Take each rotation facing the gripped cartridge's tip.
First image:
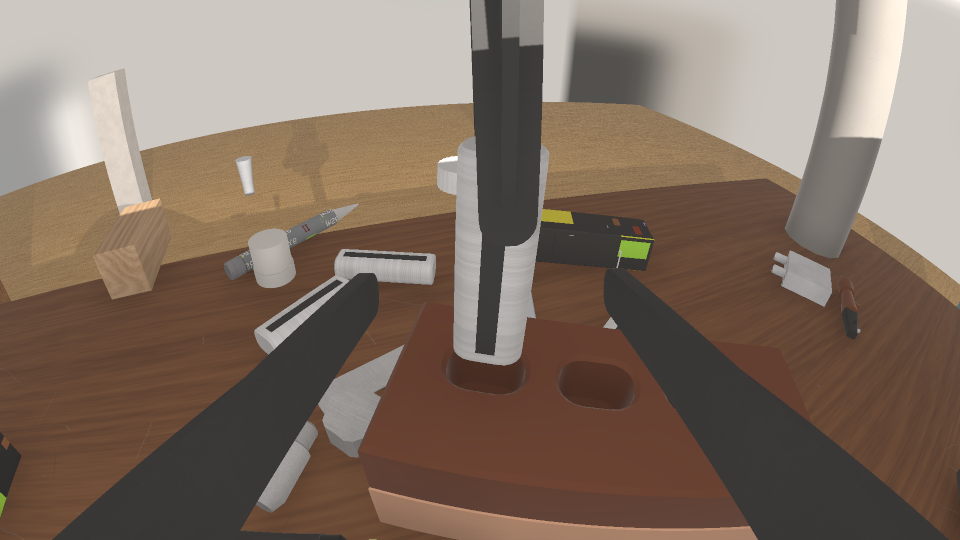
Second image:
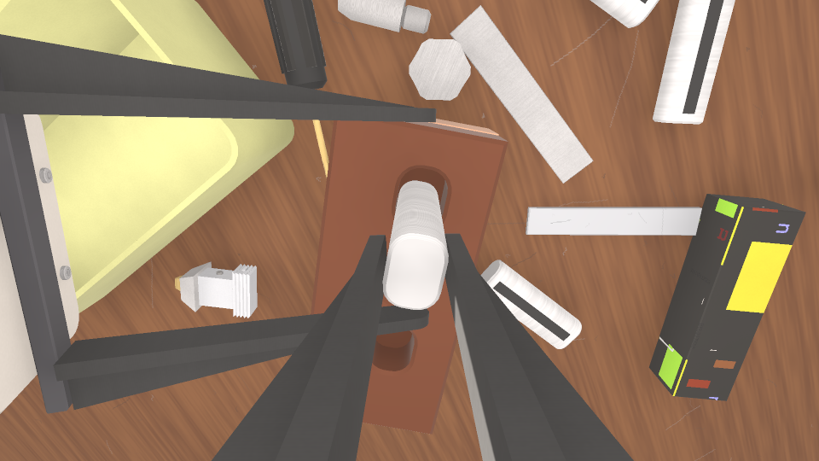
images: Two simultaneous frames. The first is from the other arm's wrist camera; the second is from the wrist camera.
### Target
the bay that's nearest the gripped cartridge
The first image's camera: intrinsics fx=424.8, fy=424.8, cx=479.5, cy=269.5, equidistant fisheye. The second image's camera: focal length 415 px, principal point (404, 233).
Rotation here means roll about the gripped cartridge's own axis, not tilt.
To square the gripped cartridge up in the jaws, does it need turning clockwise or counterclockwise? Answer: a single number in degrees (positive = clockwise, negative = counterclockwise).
12

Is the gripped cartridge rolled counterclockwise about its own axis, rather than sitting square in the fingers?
yes

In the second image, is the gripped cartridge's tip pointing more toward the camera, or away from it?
away
